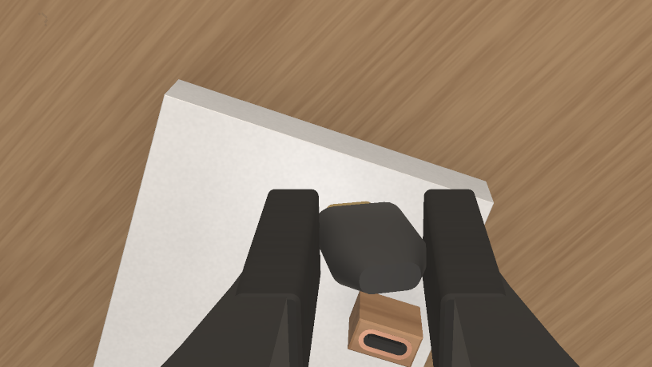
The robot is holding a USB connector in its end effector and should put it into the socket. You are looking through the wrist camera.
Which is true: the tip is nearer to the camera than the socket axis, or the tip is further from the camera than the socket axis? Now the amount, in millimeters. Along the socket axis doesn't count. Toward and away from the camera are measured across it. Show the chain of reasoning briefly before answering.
Tip at (349, 208), socket at (385, 344)
Gap along the axis ≈ 5.4 mm
Pushed straight in, it lands at (349, 197)
Its miss has a component of 146.1 px nearer to the camera
Scale that way ≈ 4.85 px/mm
Offset = 146.1 / 4.85 = 30.1 mm
Final answer: nearer, 30.1 mm

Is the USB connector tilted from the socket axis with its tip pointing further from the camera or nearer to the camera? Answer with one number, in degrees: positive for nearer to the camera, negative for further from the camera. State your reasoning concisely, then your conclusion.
Tip at (349, 208)
20 mm back along its center line: (376, 255)
If it were straight, that would be at (345, 257)
The difference has a component of 1.6 px nearer to the camera
At about 6.0 px/mm, that's 1.6 / 6.0 = 0.3 mm
Its rear end leans asin(0.3 / 20) = 1° that way, so its tip points further from the camera
Final answer: -1

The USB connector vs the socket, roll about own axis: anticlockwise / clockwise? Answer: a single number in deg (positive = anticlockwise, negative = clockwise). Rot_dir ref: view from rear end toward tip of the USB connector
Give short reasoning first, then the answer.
Across its tip, its midline runs from (325, 210) to (372, 206)
Matched to the socket, that would run from (327, 203) to (370, 214)
So it's rolled about 19° anticlockwise
Final answer: +19

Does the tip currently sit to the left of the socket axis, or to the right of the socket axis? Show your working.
Tip at (349, 208), socket at (385, 344)
Gap along the axis ≈ 5.4 mm
Pushed straight in, it lands at (349, 197)
Its miss has a component of 37.2 px to the left
Scale that way ≈ 5.38 px/mm
Offset = 37.2 / 5.38 = 6.9 mm
Final answer: left

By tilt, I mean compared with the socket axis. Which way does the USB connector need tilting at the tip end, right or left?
Right

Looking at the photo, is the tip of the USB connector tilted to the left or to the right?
To the left.
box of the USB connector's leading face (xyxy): [325, 200, 372, 217]
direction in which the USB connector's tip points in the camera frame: [-0.23, -0.35, 0.91]
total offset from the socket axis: 30.9 mm
